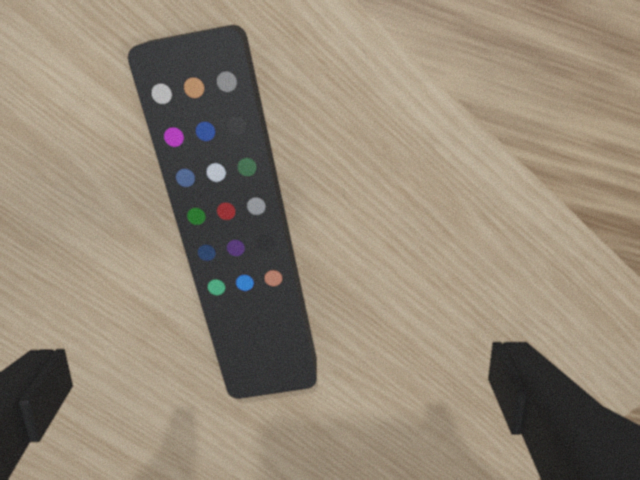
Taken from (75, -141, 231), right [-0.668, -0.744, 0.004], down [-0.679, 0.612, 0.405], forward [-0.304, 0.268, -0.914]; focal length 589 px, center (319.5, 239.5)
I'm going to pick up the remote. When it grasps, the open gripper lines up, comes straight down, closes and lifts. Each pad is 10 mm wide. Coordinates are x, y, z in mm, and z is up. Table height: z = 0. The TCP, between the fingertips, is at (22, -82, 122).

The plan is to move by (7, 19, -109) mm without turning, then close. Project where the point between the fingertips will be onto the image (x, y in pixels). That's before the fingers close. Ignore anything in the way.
(248, 217)

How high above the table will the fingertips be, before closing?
13 mm

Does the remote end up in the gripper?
Yes
